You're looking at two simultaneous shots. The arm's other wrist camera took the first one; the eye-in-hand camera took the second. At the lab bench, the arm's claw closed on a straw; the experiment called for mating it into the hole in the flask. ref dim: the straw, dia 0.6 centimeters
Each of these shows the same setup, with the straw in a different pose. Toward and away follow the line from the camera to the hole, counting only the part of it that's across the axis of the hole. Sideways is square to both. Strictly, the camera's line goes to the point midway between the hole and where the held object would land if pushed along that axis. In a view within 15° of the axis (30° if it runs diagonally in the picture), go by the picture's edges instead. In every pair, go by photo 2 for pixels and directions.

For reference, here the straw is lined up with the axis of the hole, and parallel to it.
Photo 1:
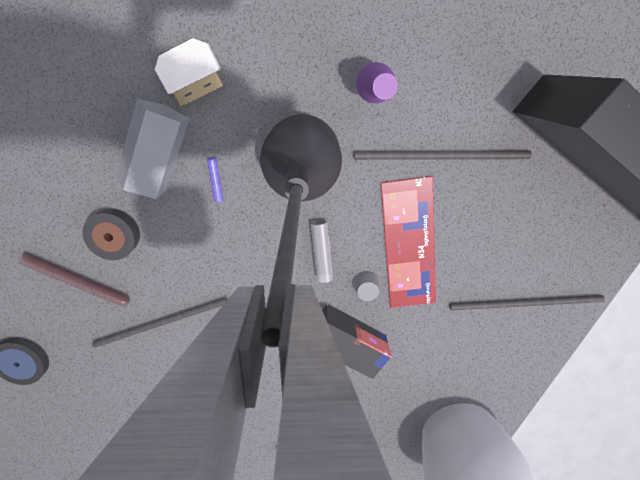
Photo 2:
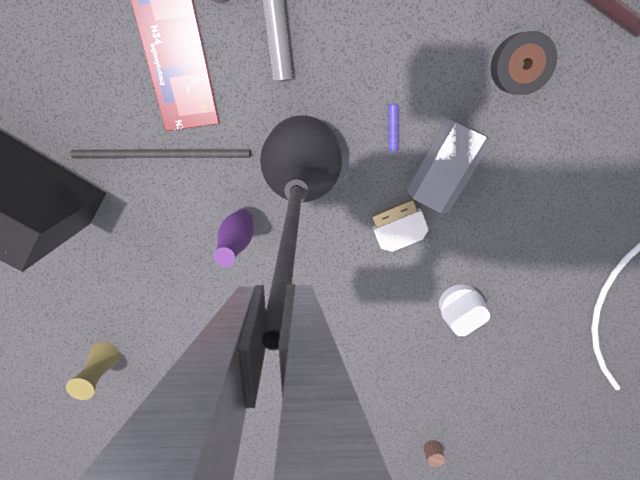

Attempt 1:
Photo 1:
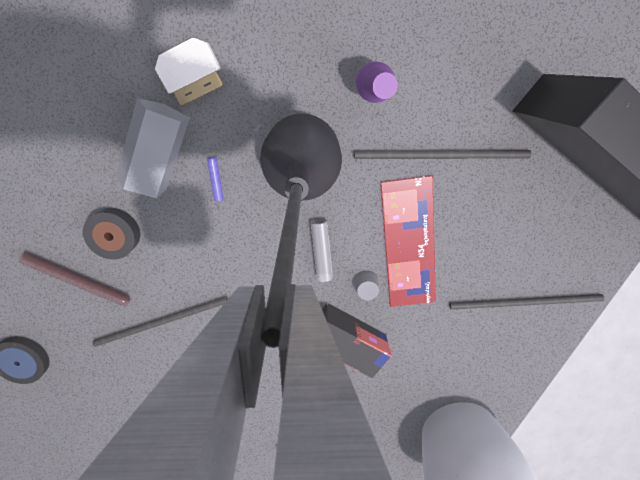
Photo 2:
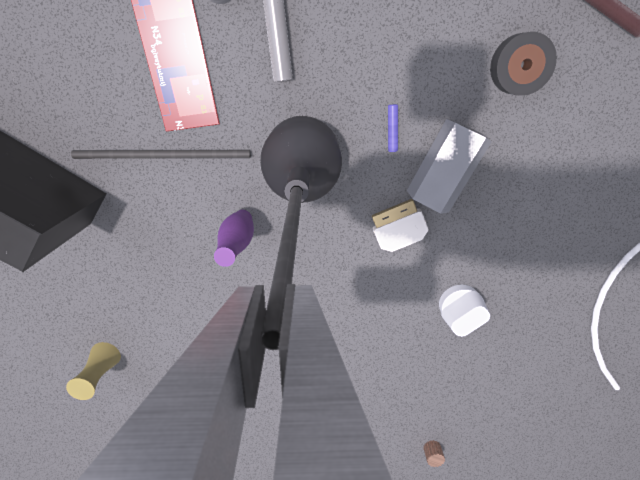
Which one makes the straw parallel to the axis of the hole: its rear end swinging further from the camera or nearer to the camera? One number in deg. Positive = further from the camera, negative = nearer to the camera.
0

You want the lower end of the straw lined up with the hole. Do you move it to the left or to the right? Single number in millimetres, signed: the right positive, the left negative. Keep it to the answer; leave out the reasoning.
0

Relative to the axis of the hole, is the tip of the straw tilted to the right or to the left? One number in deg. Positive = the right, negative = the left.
0

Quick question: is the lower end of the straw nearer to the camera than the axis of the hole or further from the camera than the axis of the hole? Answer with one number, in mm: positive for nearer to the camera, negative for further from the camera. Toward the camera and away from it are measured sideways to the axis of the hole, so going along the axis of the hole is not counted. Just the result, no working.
0

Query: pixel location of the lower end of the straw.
(296, 192)

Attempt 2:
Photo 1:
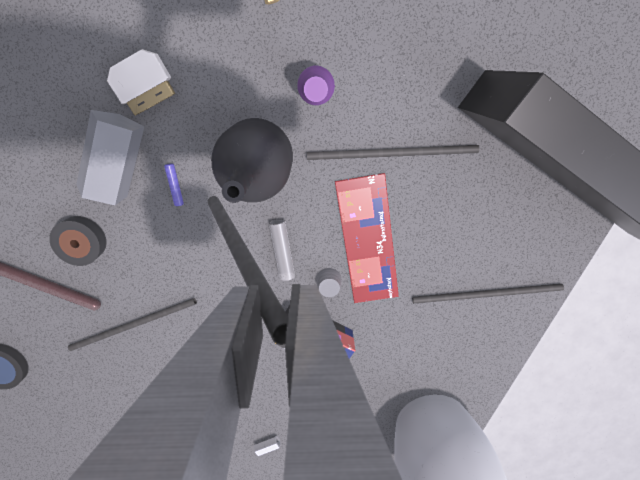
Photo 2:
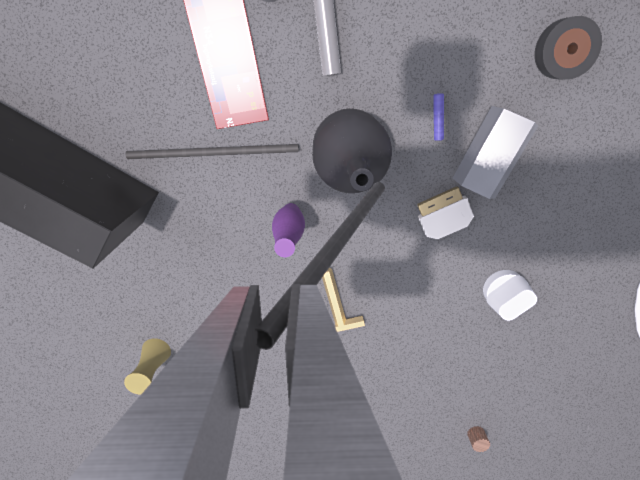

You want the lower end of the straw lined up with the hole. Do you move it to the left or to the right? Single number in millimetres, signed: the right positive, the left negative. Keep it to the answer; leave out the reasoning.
-6

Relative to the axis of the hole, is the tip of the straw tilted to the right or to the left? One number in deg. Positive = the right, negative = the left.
19

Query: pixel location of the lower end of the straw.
(378, 187)

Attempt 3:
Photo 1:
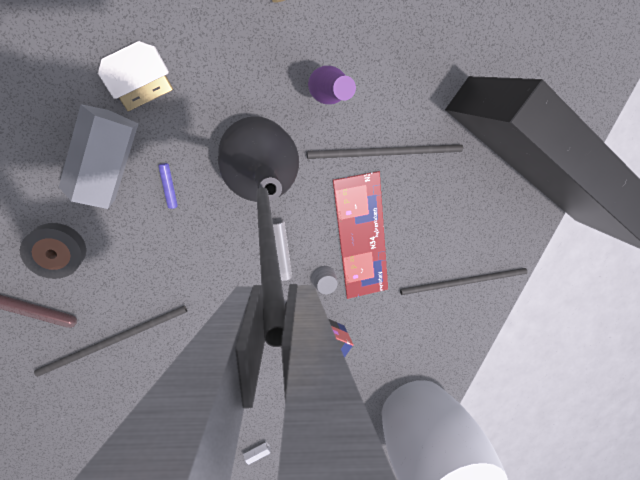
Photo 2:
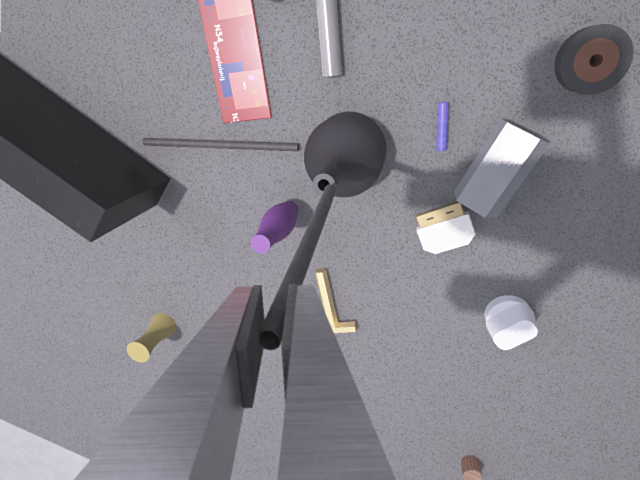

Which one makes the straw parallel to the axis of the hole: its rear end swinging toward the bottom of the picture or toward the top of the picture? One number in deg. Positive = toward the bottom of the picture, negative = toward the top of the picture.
0

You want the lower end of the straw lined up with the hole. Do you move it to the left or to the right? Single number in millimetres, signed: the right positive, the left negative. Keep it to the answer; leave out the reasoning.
-5

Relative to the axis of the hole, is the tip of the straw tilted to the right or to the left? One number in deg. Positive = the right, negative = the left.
-4

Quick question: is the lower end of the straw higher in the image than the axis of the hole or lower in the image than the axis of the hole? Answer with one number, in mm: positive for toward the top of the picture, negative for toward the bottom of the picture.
0

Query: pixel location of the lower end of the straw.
(330, 190)
